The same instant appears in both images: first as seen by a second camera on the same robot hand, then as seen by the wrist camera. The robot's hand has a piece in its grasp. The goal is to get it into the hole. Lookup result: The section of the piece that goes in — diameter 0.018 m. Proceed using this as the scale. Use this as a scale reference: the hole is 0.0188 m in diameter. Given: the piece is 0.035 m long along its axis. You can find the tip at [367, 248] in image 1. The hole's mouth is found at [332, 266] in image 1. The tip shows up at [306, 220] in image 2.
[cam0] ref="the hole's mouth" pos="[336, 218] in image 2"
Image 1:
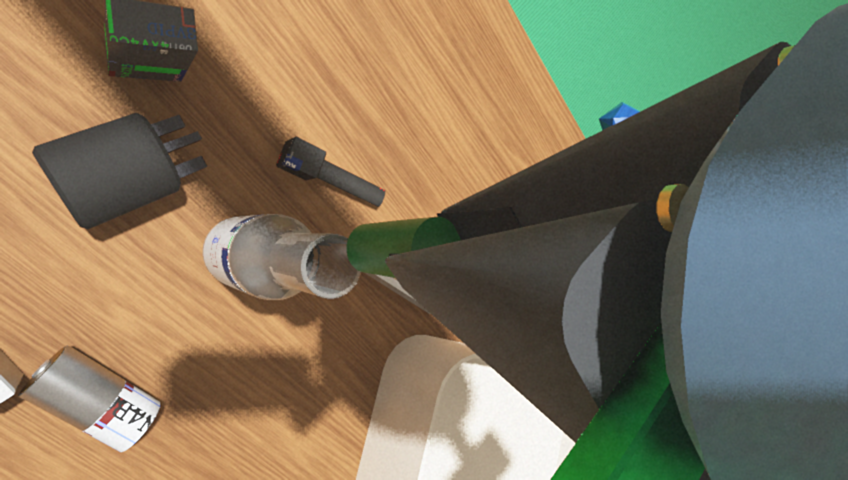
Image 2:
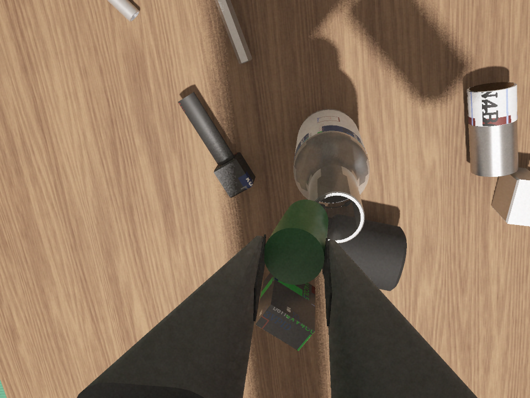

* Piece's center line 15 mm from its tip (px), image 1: [394, 249]
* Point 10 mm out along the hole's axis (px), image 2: [337, 228]
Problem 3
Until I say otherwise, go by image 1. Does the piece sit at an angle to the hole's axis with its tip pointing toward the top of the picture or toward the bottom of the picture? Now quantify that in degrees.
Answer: 1.5° down
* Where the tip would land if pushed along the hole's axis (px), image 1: [359, 247]
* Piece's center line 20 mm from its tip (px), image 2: [299, 239]
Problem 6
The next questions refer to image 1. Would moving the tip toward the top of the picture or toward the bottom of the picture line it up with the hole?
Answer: Down
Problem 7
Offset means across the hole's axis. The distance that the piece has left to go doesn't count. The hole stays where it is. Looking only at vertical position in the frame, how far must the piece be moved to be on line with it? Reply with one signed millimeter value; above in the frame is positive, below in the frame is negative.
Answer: -7.3 mm
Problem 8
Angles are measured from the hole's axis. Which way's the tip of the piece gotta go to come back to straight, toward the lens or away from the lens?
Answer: Away
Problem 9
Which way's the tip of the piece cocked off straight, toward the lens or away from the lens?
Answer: Toward
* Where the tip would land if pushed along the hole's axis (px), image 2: [306, 214]
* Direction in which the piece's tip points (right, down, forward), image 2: [0.19, -0.28, 0.94]
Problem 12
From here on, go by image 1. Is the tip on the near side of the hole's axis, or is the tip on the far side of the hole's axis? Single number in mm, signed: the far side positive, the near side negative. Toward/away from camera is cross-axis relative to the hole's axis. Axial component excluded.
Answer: 9.0
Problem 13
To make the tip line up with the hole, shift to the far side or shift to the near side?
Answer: Near side
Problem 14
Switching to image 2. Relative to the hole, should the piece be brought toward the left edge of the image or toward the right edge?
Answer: It should be brought toward the right edge.
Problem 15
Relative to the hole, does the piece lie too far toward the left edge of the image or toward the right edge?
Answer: It lies too far toward the left edge.
